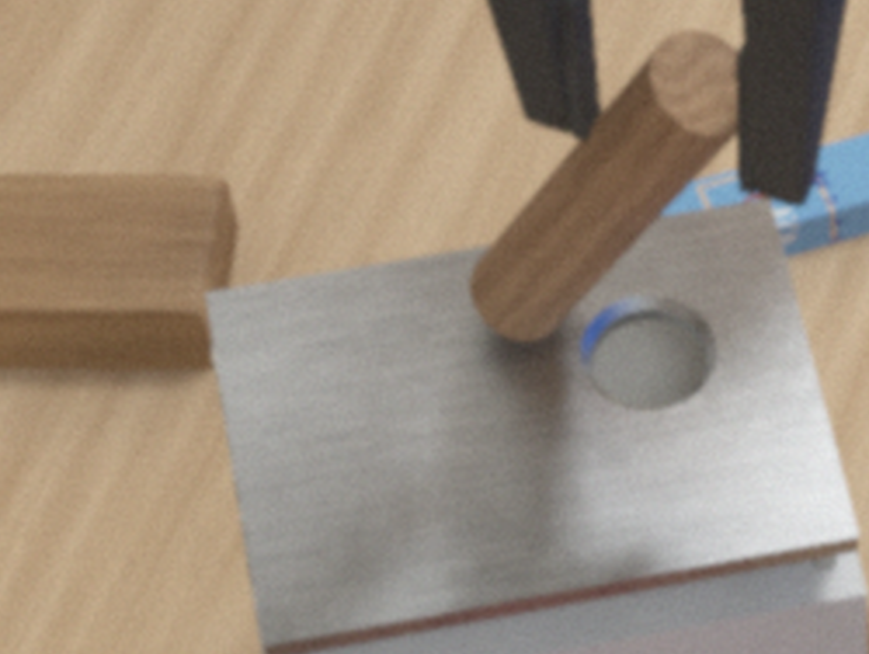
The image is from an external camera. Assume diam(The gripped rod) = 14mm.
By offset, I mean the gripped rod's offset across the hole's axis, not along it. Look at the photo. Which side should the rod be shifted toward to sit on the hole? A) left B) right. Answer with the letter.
B
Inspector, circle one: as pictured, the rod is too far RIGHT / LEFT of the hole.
Left
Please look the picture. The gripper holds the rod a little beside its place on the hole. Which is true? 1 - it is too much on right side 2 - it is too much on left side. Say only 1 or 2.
2
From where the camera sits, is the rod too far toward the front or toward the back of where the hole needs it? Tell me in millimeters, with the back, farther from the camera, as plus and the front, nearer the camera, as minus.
+8.7 mm
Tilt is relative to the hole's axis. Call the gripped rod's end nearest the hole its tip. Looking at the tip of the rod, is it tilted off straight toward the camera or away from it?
Away
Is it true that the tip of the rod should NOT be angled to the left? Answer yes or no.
yes
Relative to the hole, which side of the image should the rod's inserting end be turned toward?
Right
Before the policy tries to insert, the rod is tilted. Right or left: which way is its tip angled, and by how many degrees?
Left, 23.6 degrees
